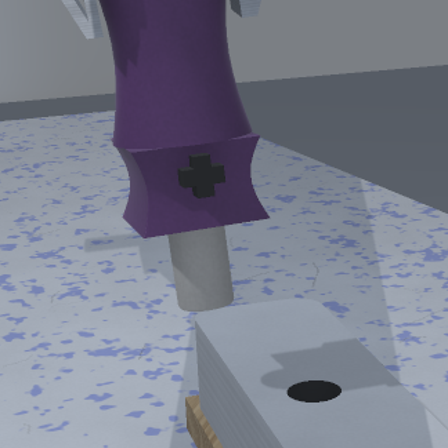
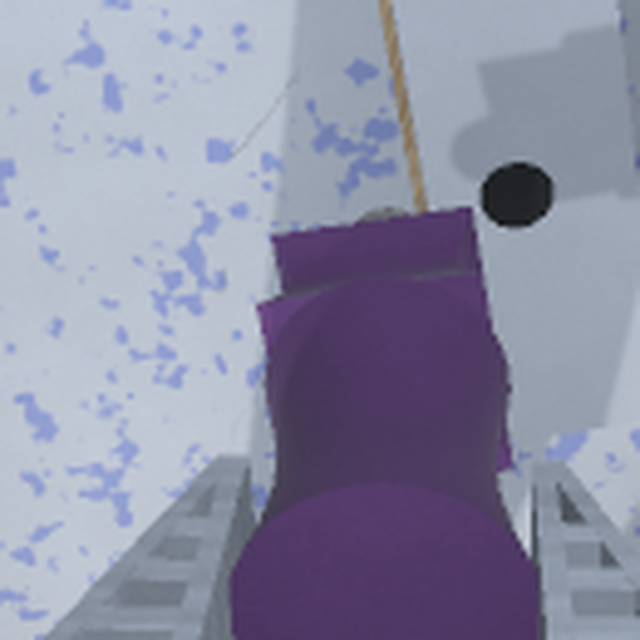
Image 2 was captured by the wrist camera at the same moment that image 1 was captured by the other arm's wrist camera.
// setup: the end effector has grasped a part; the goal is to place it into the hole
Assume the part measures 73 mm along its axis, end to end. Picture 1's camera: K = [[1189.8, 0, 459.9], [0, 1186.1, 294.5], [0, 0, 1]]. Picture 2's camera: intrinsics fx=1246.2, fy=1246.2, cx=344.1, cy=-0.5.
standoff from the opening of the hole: 20.9 mm
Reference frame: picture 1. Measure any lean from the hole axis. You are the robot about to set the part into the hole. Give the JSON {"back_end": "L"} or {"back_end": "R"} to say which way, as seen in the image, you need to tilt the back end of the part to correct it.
{"back_end": "R"}
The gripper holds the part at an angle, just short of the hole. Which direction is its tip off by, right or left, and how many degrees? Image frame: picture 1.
Right, 5 degrees
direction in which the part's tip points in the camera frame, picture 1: [0.07, 0.96, 0.28]
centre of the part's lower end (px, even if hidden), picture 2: (388, 243)
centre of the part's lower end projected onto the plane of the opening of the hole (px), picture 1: (211, 391)
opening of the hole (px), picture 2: (516, 195)
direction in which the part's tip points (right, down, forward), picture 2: [0.04, -0.27, 0.96]
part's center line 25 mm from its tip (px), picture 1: (190, 190)
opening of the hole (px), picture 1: (314, 391)
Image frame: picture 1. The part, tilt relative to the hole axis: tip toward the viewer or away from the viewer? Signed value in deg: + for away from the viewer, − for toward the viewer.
-4
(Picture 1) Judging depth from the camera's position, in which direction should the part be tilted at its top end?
Toward the camera's position
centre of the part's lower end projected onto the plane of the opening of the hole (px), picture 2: (379, 174)
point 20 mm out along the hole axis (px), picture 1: (312, 307)
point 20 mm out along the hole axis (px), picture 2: (539, 263)
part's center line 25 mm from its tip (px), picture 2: (387, 335)
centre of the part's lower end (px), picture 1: (206, 303)
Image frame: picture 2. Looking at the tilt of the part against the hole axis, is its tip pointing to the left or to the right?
right
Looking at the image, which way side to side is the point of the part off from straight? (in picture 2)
Right
